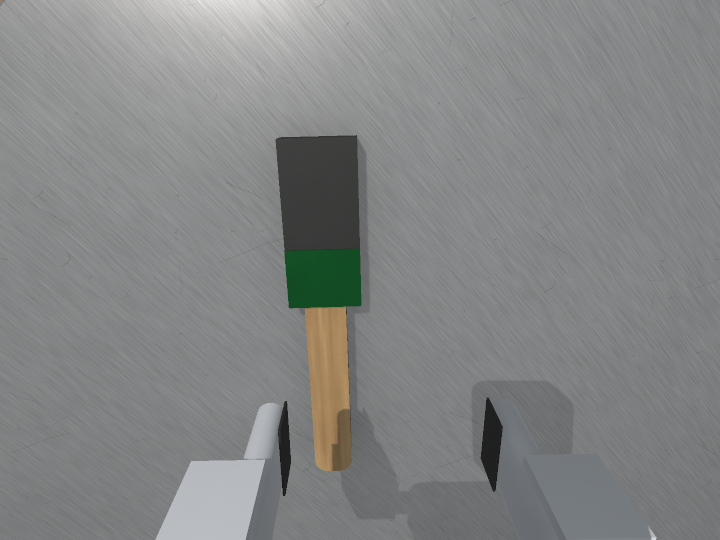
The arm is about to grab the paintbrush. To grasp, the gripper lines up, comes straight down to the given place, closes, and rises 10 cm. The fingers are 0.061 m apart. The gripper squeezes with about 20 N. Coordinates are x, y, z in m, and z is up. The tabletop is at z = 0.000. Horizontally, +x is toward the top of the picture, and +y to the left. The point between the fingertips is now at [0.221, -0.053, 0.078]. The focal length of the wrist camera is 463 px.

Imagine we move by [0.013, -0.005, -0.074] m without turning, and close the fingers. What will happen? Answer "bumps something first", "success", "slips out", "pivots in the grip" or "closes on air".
bumps something first

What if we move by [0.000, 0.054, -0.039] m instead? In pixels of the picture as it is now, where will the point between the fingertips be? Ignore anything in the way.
[242, 366]

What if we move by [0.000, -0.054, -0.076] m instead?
[490, 323]

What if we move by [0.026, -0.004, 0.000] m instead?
[400, 357]

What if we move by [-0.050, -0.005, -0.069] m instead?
[384, 422]

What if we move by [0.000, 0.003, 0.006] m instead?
[377, 443]
